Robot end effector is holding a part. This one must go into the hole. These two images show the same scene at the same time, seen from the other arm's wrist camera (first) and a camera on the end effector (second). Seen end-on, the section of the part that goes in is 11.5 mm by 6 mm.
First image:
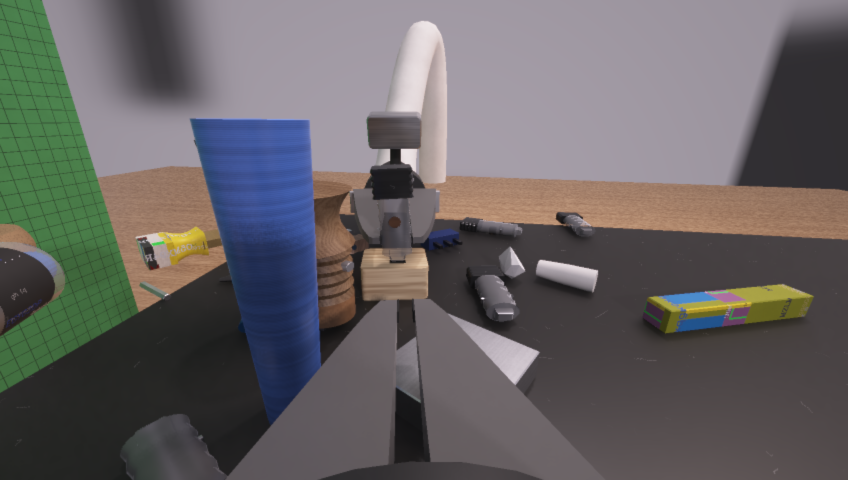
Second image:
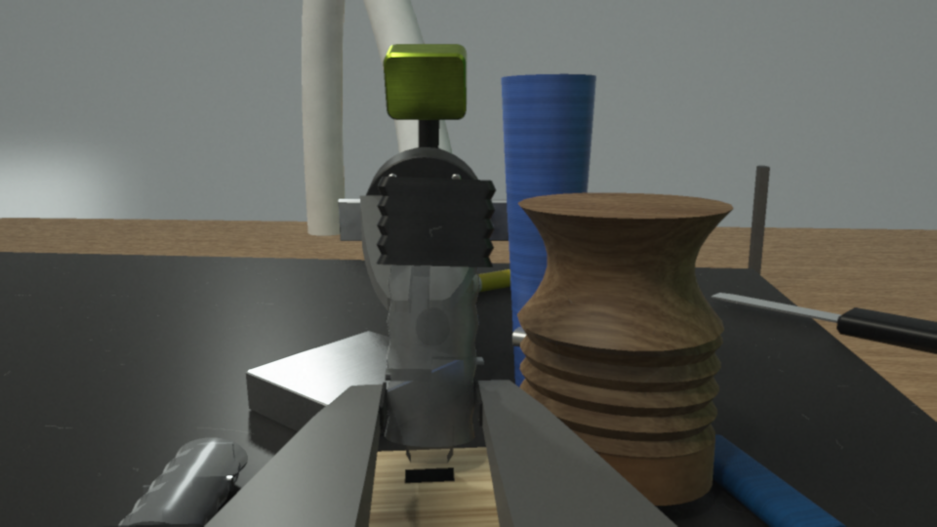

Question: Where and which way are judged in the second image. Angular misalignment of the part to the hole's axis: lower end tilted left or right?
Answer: Left

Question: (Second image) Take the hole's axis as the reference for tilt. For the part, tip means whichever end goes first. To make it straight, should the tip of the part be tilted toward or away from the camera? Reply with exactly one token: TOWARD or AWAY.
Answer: AWAY

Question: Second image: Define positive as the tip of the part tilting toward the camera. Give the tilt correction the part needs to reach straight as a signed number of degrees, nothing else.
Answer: -6

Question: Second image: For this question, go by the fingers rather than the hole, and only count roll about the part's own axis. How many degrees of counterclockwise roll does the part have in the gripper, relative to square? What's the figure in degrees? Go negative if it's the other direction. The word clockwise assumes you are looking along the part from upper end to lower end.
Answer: 0

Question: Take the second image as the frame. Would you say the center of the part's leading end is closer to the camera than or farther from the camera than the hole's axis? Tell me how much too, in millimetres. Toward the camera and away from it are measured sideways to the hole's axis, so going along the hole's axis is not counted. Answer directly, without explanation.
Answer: 2.7 mm farther

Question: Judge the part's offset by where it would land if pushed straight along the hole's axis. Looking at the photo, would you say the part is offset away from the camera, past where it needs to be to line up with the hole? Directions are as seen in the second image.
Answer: Yes

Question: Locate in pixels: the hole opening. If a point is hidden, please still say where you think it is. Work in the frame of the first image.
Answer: [397, 261]

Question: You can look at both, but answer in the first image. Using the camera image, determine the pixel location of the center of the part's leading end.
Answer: [397, 259]

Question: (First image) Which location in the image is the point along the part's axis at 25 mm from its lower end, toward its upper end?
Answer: [395, 228]

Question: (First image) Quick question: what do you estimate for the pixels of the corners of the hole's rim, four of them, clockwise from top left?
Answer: [389, 260], [405, 259], [405, 263], [389, 263]

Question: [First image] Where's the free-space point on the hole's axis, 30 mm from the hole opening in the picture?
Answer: [397, 223]

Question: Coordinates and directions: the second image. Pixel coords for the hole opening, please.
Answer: [429, 475]

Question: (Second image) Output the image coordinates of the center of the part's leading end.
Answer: [429, 459]

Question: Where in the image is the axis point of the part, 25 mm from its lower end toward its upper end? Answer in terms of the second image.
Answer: [432, 361]

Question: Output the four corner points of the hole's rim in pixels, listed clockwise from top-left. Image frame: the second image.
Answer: [405, 469], [453, 467], [454, 481], [404, 483]

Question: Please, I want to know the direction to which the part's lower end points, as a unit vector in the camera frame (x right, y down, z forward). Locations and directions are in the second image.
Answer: [-0.03, 0.99, 0.11]

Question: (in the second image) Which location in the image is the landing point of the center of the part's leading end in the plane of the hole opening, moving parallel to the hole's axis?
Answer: [429, 469]

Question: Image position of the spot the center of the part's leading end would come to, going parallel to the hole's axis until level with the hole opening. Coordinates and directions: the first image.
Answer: [397, 263]

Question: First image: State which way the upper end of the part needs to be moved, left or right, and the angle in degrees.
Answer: Right, 3 degrees

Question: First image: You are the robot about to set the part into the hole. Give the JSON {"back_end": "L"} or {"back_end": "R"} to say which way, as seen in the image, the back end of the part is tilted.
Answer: {"back_end": "L"}
